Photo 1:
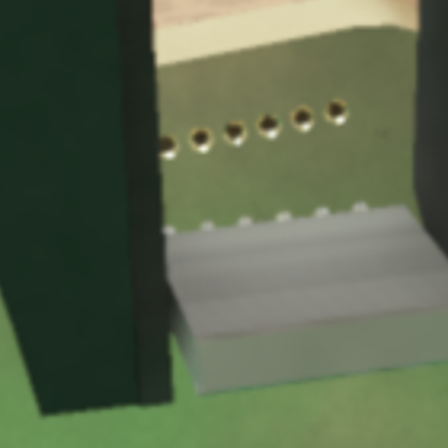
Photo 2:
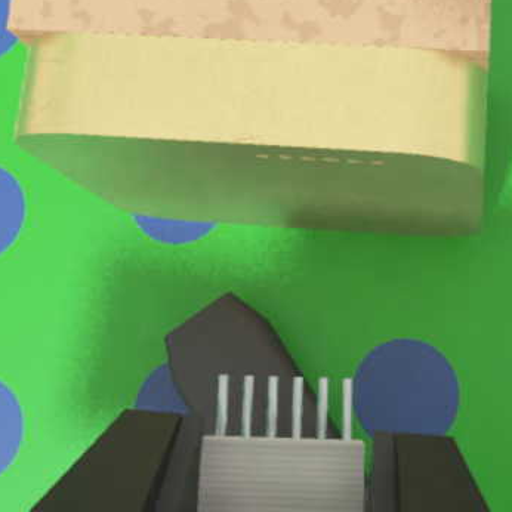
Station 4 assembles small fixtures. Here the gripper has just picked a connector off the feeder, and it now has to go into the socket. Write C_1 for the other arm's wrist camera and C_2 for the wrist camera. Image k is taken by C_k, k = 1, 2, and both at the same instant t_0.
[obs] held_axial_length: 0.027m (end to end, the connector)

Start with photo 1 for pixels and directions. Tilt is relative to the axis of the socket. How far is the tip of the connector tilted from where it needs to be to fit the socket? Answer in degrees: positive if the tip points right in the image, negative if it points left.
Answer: -3°
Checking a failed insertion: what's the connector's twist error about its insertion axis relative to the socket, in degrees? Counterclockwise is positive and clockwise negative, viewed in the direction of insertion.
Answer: -6°
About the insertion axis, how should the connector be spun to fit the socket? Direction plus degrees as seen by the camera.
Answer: CCW 6°
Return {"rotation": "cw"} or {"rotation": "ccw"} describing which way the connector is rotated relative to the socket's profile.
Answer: {"rotation": "cw"}
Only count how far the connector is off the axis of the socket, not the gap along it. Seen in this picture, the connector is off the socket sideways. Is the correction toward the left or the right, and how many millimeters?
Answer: Toward the right, 1 mm
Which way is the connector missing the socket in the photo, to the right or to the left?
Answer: It's missing it to the left.
